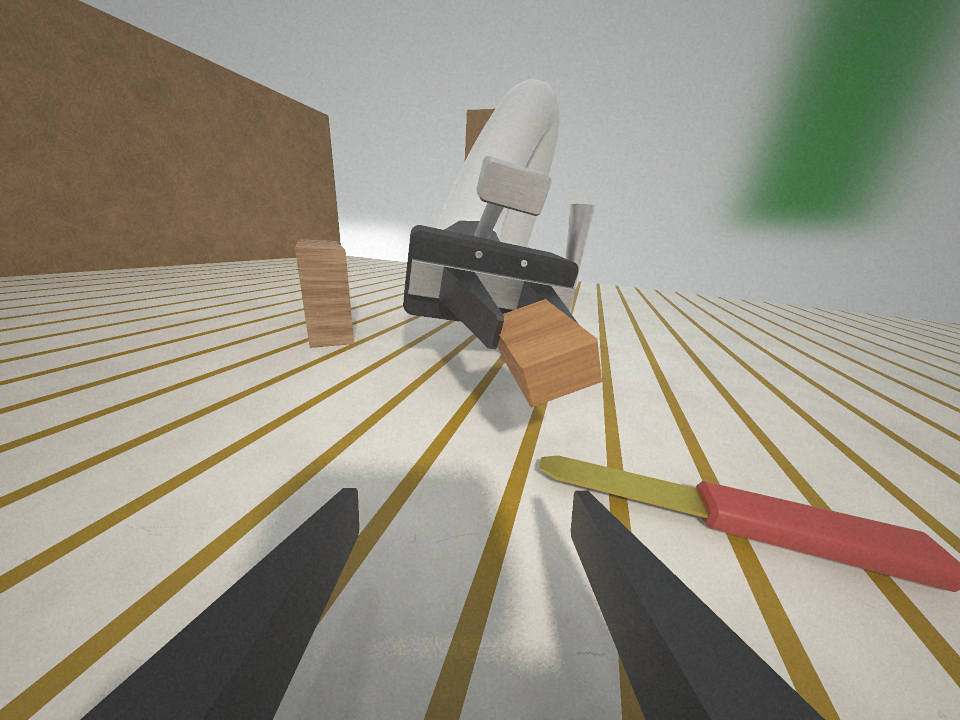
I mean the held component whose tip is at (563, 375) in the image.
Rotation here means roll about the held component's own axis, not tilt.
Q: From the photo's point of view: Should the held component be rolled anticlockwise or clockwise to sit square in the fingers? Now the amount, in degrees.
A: 28.7 deg clockwise
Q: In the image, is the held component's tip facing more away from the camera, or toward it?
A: toward
